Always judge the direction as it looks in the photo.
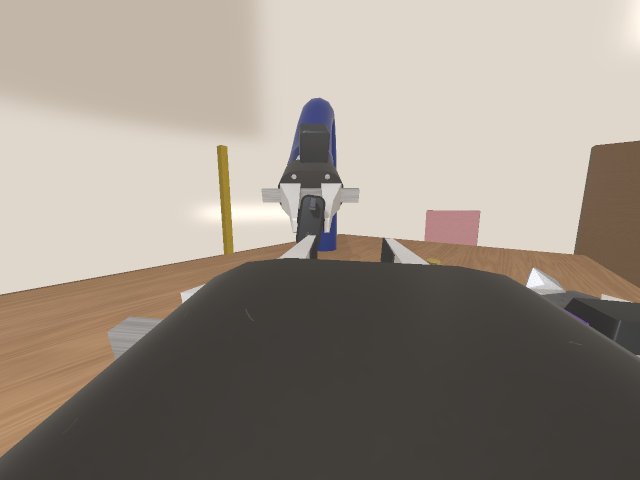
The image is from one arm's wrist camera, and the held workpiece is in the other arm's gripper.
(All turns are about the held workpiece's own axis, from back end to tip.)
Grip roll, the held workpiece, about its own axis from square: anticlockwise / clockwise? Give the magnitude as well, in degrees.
8° clockwise

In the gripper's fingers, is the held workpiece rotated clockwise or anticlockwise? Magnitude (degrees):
8° clockwise
